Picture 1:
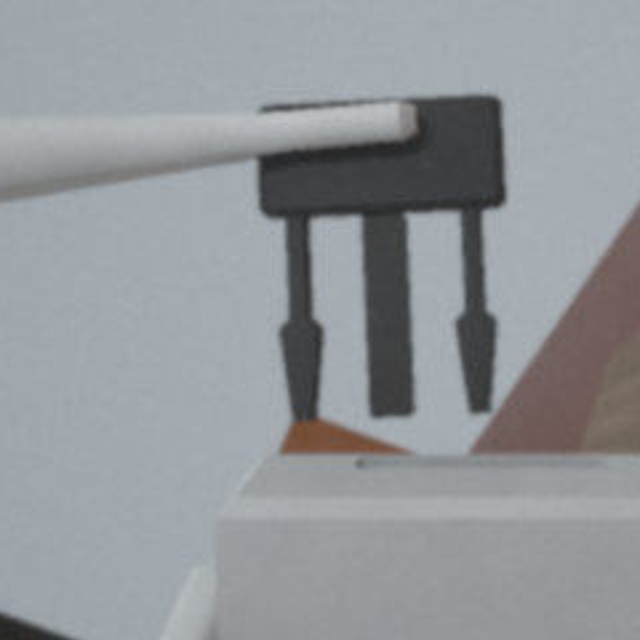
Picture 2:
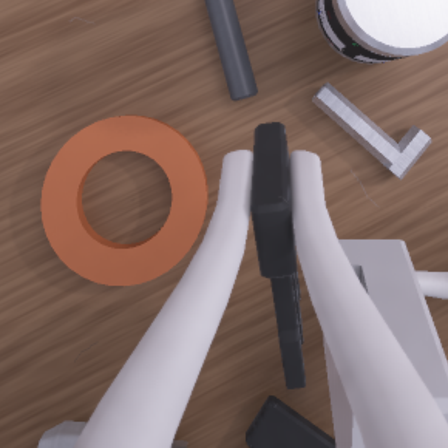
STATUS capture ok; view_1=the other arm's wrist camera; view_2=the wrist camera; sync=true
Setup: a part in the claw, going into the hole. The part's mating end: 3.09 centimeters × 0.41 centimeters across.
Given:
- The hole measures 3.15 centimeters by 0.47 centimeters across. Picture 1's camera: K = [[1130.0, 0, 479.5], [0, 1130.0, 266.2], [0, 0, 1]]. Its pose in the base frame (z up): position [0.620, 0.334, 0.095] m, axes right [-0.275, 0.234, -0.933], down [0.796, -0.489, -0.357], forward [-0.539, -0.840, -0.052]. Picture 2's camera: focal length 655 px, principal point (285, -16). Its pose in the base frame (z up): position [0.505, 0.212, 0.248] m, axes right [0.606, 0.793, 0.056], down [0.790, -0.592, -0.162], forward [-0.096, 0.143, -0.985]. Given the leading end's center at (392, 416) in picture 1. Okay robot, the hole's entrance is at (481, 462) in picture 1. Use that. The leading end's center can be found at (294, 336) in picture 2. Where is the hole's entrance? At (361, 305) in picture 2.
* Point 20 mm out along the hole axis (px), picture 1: (481, 305)
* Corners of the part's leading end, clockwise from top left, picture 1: (291, 422), (296, 419), (491, 411), (491, 413)
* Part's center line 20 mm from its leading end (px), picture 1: (386, 275)
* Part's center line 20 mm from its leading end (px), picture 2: (283, 260)
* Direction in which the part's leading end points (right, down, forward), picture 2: [0.12, 0.96, 0.25]
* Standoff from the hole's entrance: 0.20 cm
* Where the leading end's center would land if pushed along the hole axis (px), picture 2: (293, 343)
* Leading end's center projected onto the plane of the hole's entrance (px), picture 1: (392, 430)
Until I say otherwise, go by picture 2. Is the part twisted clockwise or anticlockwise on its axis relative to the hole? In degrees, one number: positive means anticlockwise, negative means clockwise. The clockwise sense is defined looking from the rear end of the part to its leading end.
-0.8
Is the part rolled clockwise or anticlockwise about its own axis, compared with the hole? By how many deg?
Clockwise, 0.8°
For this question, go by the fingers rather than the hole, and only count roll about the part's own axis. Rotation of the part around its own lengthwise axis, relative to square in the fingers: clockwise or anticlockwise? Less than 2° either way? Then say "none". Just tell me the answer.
none
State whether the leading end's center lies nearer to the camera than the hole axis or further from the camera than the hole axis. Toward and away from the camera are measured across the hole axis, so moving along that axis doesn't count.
Nearer
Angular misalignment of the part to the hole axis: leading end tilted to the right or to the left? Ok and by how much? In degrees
Right, 7.4°
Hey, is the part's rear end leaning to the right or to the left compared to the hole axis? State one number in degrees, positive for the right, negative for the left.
-7.4
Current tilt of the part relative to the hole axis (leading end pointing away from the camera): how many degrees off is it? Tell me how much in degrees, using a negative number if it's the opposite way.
+3.6
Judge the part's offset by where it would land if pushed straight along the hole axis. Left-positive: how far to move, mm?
-15.5 mm
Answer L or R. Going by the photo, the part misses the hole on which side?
L
